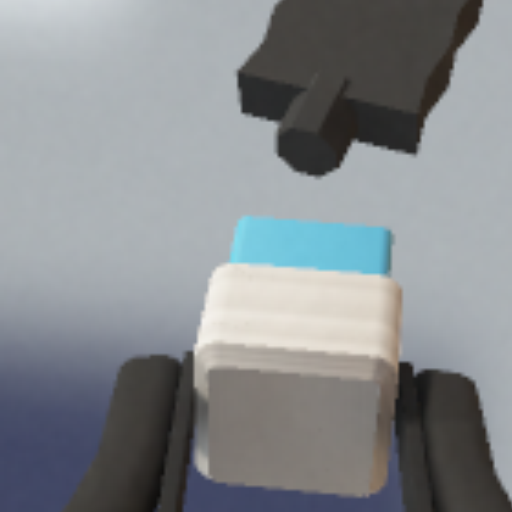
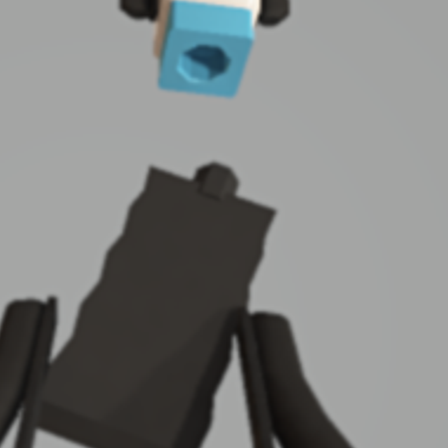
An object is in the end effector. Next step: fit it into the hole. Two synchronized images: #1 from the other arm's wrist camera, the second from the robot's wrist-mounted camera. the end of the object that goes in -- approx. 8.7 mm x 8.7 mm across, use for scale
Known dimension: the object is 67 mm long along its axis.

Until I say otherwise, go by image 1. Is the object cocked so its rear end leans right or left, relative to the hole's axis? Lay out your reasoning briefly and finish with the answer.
Leading end at (305, 153)
20 mm back along its center line: (359, 50)
If it were straight, that would be at (318, 72)
The difference has a component of 36.8 px right
At about 7.22 px/mm, that's 36.8 / 7.22 = 5.1 mm
Its rear end leans asin(5.1 / 20) = 15° that way, so its leading end points left
=> right

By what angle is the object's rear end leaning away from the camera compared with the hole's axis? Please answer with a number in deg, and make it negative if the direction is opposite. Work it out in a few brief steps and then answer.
Leading end at (305, 153)
20 mm back along its center line: (359, 50)
If it were straight, that would be at (318, 72)
The difference has a component of 32.5 px towards the camera
At about 6.38 px/mm, that's 32.5 / 6.38 = 5.1 mm
Its rear end leans asin(5.1 / 20) = 15° that way, so its leading end points away from the camera
=> -15

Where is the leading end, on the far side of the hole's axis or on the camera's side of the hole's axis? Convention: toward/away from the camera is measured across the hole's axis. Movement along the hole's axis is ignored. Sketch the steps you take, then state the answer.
Image 1: leading end at (305, 153), hole at (311, 282)
Image 2: leading end at (216, 181), hole at (204, 64)
Let g be the gap along the axis, d the offset away from image 1's camera, and s the offset to the right in image 1
s ≈ -3.0 mm
In image 1 it looks 16.4 mm out along the axis: 0.64 g - 0.77 d - 0.01 s = 16.4
In image 2 it looks 21.8 mm out along the axis: 0.69 g + 0.72 d - 0.08 s = 21.8
Solving: g = 28.6 mm, d = 2.5 mm
=> far side
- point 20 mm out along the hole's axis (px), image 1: (325, 179)
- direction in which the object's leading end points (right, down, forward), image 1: [-0.39, 0.78, -0.49]
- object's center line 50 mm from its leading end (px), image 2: (145, 359)
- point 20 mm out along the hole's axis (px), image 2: (203, 138)
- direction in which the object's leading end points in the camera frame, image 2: [0.31, -0.67, 0.67]
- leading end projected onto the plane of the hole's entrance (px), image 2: (216, 74)
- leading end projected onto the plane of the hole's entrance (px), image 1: (283, 294)

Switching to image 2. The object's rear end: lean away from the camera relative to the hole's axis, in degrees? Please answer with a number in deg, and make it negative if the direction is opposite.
-17

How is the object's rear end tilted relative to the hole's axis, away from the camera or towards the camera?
towards
